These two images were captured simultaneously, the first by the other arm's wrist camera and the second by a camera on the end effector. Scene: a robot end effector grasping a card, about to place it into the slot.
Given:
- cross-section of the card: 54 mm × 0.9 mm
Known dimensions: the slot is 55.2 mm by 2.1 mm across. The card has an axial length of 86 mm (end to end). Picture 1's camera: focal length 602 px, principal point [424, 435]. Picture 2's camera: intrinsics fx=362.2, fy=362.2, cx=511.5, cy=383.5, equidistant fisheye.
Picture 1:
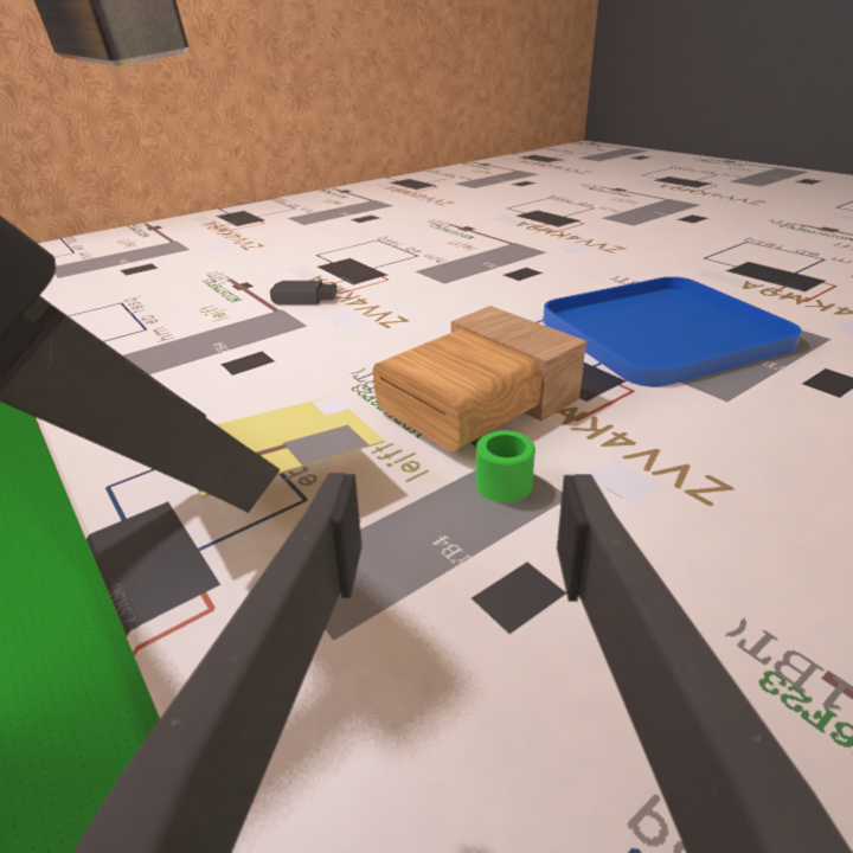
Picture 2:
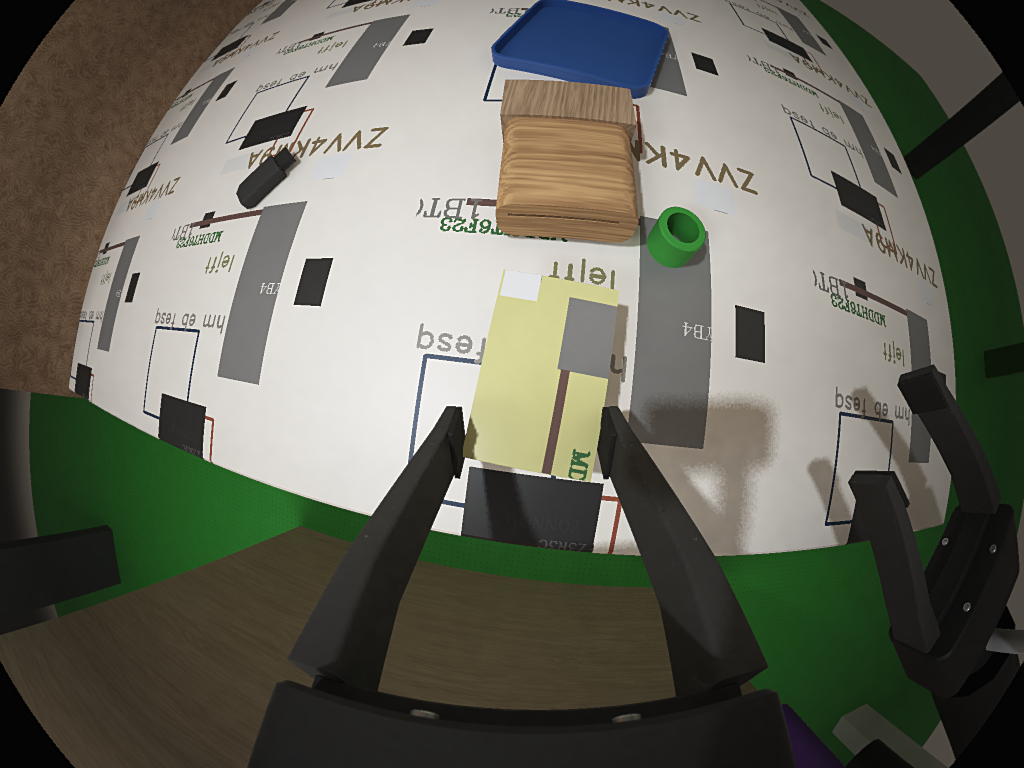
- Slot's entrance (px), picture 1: [410, 395]
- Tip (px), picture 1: [358, 417]
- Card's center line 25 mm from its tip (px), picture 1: [312, 429]
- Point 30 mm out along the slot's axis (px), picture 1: [365, 416]
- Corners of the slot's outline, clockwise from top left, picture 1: [379, 376], [445, 413], [445, 416], [380, 379]
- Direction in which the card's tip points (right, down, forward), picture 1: [0.83, -0.26, 0.49]
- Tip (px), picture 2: [561, 279]
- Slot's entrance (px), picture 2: [564, 217]
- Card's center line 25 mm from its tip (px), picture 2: [552, 329]
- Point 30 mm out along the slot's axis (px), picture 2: [562, 271]
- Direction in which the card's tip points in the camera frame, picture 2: [0.20, -0.96, 0.18]
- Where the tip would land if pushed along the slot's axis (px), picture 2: [563, 216]
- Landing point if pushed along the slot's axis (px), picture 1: [410, 393]
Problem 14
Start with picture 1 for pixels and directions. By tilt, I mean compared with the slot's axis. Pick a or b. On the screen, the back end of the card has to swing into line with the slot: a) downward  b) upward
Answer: a
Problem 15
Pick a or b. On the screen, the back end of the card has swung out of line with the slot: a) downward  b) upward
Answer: b
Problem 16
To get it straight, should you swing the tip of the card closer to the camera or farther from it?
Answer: farther
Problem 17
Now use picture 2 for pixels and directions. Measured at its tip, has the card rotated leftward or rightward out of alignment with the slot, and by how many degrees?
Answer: Rightward, 7°
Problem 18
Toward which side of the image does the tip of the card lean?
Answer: Right
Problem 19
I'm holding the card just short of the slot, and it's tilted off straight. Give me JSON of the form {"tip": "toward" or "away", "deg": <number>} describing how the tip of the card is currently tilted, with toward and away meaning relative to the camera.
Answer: {"tip": "away", "deg": 6}
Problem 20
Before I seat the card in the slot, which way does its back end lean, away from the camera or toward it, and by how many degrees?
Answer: Toward the camera, by 6 degrees.
